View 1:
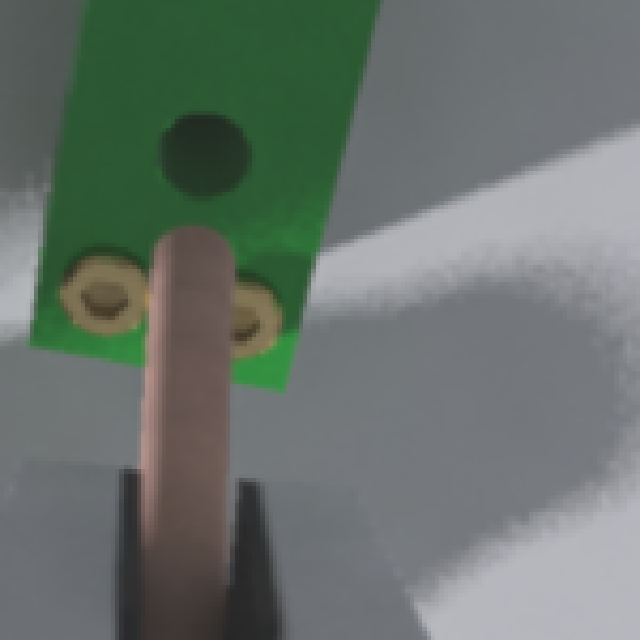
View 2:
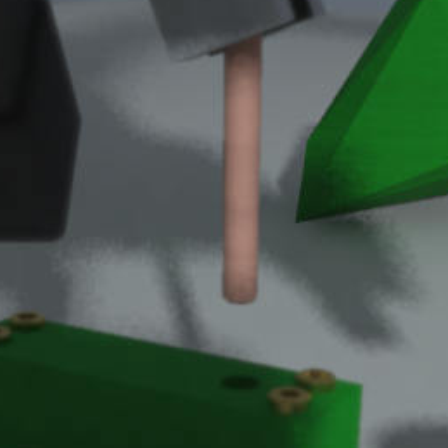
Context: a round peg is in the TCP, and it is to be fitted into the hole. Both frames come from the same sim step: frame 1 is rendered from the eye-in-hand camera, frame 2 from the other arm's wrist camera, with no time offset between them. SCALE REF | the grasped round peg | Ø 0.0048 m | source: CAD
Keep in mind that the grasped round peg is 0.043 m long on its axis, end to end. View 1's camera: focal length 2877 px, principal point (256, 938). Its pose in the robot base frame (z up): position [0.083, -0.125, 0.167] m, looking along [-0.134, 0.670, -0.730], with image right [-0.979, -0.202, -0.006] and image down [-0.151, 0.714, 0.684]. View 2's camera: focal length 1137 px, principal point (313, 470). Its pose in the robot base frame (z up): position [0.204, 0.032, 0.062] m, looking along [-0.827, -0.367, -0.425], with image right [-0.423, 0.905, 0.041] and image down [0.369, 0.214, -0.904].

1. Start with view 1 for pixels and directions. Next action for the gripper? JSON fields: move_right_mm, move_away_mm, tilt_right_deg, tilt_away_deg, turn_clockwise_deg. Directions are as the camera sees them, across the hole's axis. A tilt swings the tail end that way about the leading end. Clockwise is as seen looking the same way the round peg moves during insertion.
{"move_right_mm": 0.4, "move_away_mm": 0.0, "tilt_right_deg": 0, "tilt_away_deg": 0, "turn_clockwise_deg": 0}

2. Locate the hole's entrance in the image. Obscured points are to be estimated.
(203, 157)

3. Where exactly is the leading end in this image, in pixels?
(193, 257)

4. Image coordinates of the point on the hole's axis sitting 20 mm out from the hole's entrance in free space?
(197, 328)

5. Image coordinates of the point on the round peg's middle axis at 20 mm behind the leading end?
(185, 448)

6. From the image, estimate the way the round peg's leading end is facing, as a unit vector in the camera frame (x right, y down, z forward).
[0.01, -0.68, 0.73]

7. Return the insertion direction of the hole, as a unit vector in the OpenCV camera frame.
[0.01, -0.68, 0.73]

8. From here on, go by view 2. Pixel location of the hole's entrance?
(239, 382)

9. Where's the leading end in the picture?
(239, 300)

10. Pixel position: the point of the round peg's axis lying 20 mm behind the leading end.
(241, 151)

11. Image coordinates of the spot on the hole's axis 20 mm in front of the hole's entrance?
(241, 243)

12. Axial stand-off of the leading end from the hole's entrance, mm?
12 mm

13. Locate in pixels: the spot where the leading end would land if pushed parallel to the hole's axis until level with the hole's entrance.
(238, 382)

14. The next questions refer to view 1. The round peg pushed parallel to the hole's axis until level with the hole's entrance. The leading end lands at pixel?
(198, 156)
